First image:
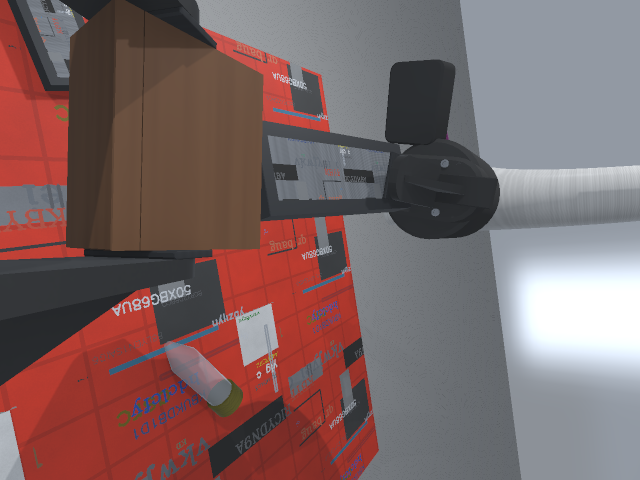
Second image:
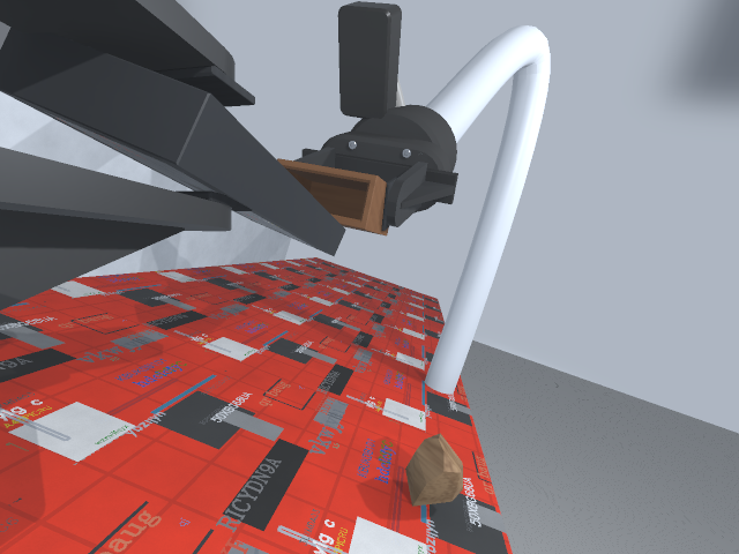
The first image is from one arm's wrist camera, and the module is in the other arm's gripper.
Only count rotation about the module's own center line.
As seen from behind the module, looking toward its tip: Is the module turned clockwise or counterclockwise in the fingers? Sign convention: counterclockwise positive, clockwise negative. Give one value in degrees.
-21
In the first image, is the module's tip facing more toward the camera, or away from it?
Toward
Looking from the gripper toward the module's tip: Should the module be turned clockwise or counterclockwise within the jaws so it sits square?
Counterclockwise
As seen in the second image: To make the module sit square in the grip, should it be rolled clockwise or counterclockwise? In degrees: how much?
Counterclockwise, 21°
